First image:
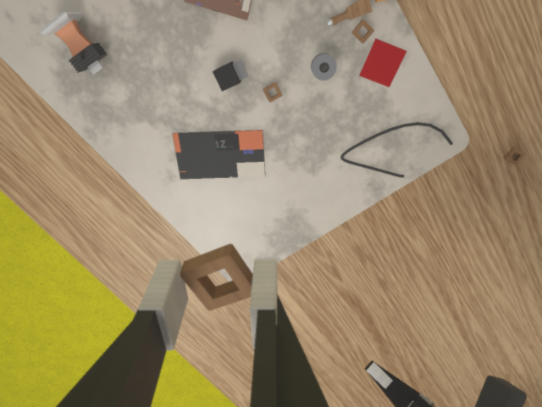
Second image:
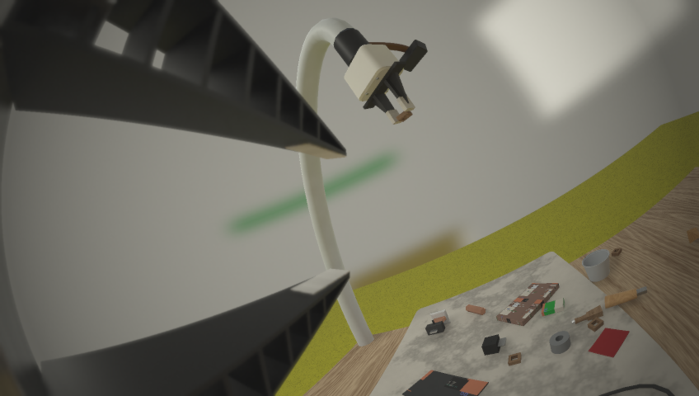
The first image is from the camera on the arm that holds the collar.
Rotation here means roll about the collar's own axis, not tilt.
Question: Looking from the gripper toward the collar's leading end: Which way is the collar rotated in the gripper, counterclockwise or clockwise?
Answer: counterclockwise
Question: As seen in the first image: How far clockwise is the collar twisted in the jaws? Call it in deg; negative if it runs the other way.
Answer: -24
